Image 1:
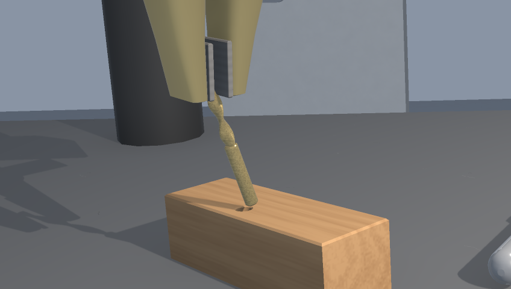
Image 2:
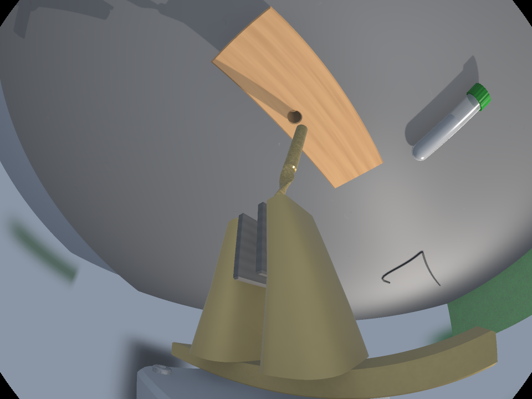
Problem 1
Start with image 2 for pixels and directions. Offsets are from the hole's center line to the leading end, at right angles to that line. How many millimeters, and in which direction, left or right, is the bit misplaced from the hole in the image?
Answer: 2.9 mm, right

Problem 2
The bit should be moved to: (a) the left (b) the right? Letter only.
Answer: a

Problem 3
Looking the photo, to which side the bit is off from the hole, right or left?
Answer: Right

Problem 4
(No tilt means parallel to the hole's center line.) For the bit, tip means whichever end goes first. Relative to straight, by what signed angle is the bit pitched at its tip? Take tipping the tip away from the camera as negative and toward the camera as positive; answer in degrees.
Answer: +8.3°

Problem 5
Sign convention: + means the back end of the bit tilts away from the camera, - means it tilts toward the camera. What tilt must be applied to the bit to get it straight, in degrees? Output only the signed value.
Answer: -8.3

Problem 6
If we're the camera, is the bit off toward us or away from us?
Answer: away from us

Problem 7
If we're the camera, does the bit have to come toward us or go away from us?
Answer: toward us

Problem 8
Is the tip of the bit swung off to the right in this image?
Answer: Yes.

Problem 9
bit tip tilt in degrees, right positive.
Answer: 15.7
